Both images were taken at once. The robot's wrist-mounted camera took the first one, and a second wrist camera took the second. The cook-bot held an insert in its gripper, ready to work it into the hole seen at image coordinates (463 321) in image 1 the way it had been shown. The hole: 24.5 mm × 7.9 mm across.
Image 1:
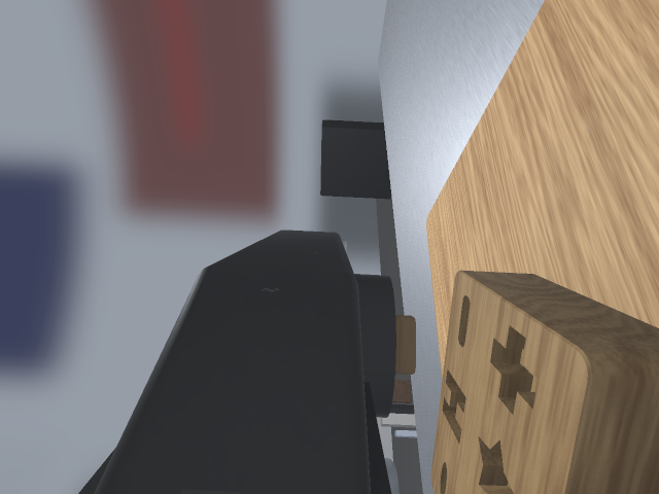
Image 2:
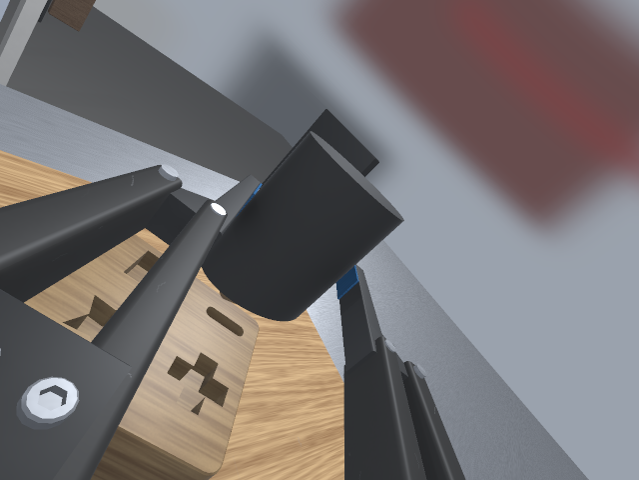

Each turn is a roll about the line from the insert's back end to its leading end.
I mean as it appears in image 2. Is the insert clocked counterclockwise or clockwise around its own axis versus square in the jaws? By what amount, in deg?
counterclockwise, 21 degrees
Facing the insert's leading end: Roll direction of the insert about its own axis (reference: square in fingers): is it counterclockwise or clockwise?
clockwise
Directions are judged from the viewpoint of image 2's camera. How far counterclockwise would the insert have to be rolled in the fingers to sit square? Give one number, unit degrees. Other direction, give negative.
-21
